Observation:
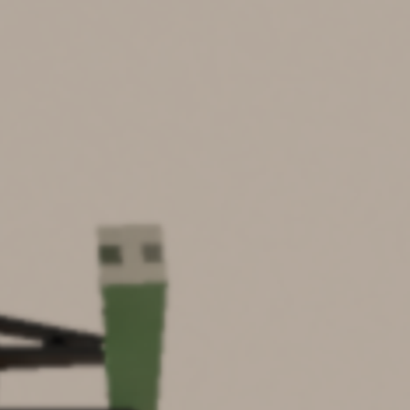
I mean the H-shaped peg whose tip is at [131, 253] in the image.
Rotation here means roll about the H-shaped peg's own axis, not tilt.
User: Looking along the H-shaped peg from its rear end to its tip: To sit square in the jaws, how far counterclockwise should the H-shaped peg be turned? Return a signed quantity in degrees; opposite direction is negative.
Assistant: 9.3
